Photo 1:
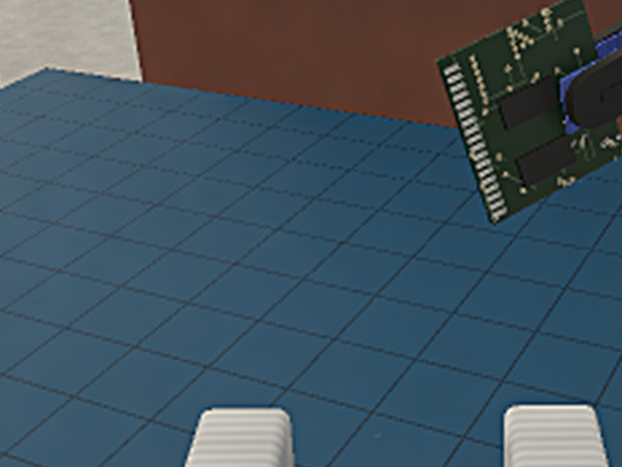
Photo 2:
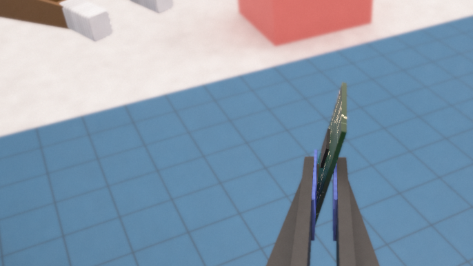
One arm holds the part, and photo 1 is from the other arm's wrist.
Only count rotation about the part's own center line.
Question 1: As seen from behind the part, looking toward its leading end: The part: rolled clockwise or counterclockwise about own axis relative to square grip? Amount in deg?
14.7° clockwise
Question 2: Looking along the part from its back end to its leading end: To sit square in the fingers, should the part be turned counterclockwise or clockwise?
Counterclockwise
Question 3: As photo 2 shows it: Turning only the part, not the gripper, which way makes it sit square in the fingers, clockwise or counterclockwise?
Counterclockwise
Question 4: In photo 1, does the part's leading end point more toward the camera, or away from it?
Toward
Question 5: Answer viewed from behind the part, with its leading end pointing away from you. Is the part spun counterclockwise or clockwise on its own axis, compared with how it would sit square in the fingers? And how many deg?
14.7° clockwise
